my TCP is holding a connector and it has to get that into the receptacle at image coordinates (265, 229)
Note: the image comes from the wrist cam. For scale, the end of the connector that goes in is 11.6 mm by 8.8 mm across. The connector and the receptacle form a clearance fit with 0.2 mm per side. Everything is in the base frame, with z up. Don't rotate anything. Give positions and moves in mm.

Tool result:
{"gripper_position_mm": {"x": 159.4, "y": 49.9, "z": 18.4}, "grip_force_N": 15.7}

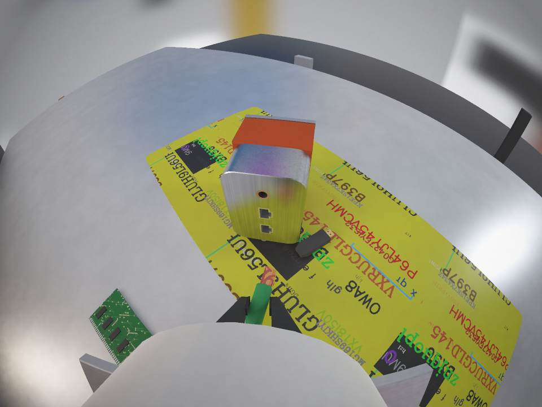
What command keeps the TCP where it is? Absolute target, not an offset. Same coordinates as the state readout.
{"x": 159.4, "y": 49.9, "z": 18.4}
